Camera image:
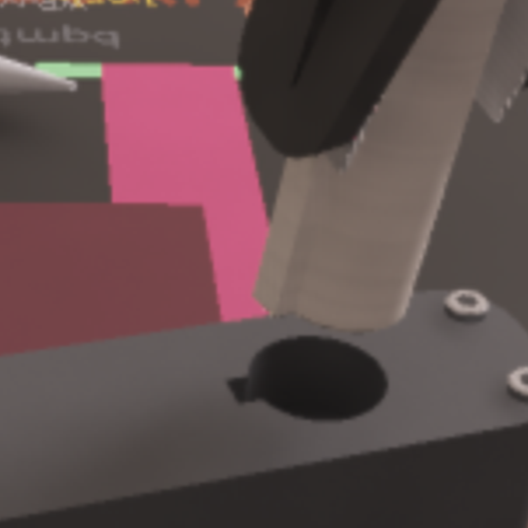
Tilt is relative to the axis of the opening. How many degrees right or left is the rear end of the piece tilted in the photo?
8° right.

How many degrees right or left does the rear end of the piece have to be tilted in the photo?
8° left.

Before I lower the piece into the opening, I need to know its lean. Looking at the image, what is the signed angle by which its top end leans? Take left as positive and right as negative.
-8°

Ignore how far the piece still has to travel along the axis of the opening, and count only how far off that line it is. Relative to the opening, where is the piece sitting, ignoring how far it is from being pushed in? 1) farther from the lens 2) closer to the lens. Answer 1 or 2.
2

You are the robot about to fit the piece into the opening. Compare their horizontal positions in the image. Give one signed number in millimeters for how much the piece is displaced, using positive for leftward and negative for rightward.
-0.7 mm

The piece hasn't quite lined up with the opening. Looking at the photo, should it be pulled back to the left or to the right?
It should be pulled back to the left.

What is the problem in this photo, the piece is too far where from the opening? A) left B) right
B

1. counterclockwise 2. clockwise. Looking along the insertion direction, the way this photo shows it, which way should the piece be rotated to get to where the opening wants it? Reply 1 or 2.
2

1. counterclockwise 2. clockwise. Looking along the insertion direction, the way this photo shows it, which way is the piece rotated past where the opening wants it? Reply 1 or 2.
1

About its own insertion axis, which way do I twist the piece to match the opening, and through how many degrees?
Clockwise, through 16 degrees.

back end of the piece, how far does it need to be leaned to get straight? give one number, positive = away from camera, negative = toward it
-4°
